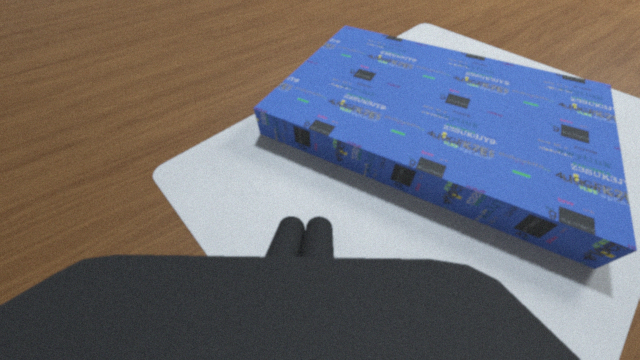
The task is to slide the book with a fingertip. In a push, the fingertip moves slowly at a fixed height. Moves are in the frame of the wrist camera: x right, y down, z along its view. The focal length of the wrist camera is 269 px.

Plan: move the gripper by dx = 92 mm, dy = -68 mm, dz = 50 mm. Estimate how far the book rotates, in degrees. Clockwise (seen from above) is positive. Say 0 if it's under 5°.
-16
